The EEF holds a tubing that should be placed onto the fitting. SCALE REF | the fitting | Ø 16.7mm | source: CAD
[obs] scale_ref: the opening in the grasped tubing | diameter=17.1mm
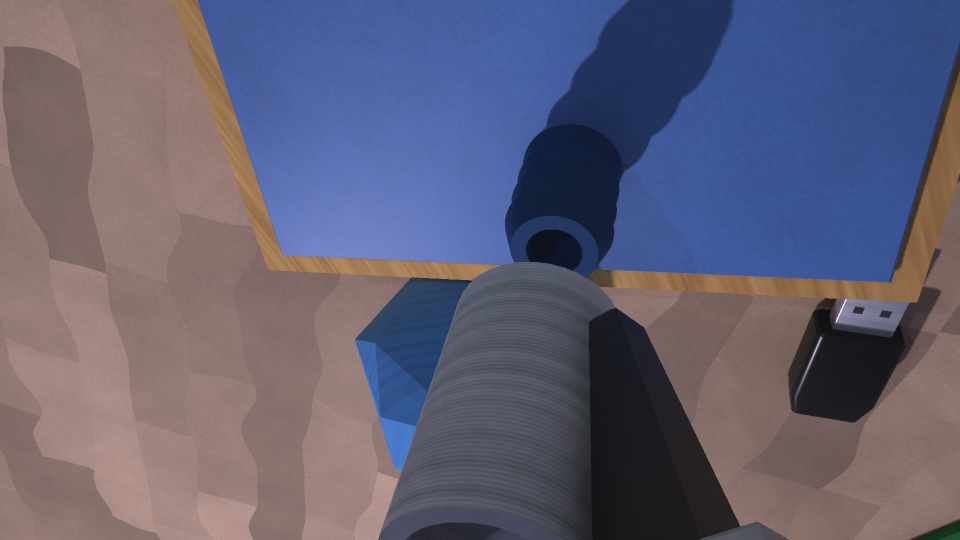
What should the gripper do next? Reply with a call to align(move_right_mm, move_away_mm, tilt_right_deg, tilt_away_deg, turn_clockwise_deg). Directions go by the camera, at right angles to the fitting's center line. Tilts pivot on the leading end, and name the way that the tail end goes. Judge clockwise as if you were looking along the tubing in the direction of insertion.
align(0.0, 0.0, 0, 0, 0)
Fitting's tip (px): (554, 252)
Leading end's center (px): (538, 325)
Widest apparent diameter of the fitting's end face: 89 px
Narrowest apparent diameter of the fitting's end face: 69 px
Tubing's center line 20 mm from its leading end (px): (512, 448)
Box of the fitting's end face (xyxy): [510, 216, 598, 286]
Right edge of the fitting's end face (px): (597, 261)
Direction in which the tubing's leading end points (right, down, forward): [0.20, -0.63, 0.75]
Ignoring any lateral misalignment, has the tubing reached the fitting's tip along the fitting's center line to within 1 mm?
No
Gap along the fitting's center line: 15.8 mm
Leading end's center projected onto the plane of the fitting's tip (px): (554, 252)
